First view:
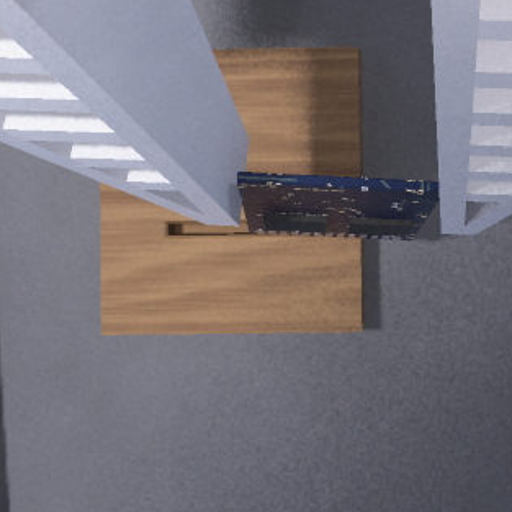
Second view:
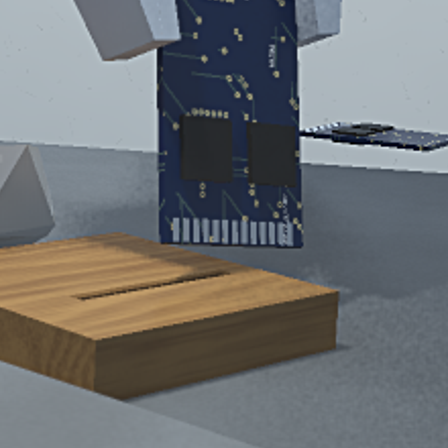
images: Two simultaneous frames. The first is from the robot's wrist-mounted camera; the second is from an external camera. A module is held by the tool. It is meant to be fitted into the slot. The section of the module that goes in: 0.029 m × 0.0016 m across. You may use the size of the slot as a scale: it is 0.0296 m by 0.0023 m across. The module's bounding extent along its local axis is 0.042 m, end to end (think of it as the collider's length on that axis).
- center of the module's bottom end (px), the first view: (331, 232)
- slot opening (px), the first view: (247, 228)
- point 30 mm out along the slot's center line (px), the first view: (210, 243)
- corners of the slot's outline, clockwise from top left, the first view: (166, 223), (327, 221), (327, 234), (166, 236)
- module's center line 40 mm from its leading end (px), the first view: (341, 185)
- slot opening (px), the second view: (154, 284)
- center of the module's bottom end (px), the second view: (234, 246)
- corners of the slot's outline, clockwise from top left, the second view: (72, 296), (220, 270), (230, 273), (82, 299)
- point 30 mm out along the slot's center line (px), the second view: (163, 88)
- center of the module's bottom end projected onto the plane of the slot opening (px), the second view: (232, 271)
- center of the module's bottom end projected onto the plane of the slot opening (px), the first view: (334, 230)
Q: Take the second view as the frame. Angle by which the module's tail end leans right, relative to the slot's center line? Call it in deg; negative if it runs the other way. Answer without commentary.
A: -4
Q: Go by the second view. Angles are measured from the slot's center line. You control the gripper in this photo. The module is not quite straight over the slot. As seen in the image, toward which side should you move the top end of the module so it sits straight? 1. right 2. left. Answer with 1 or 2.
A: 1
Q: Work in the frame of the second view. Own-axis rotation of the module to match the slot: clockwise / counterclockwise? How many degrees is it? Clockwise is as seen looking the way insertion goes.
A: counterclockwise, 3°
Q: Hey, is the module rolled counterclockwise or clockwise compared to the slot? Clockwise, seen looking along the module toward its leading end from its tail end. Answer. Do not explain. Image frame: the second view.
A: clockwise
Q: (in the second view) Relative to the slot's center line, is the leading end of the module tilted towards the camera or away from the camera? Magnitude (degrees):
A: towards, 16°
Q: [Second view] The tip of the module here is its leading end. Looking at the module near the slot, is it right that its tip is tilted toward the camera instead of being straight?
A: Yes
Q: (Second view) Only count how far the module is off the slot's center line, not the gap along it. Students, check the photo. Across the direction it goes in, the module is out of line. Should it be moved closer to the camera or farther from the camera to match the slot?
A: Closer
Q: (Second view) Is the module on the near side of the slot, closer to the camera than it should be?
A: No
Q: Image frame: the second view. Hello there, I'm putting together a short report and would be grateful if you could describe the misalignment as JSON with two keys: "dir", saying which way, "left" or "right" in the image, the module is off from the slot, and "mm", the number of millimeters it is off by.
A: {"dir": "right", "mm": 12}
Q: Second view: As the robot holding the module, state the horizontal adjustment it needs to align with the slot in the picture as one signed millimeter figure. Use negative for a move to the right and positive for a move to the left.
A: +12 mm
